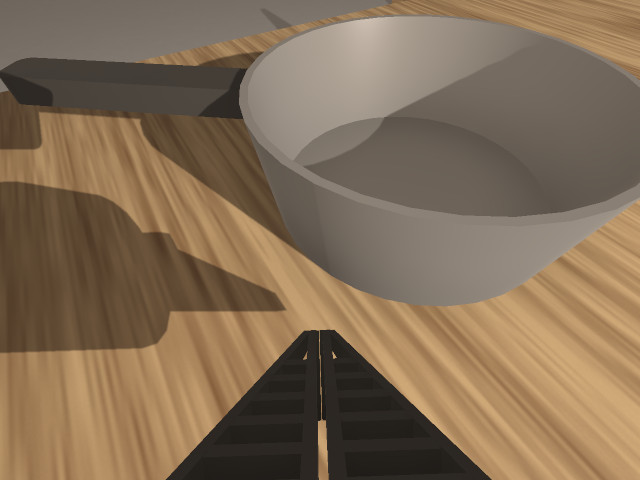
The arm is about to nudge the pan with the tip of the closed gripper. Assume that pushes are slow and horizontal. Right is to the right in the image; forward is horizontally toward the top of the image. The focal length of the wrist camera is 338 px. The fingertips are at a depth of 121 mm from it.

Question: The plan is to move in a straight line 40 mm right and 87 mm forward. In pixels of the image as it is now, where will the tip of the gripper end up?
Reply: (395, 177)

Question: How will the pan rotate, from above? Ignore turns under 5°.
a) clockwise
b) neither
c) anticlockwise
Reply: b
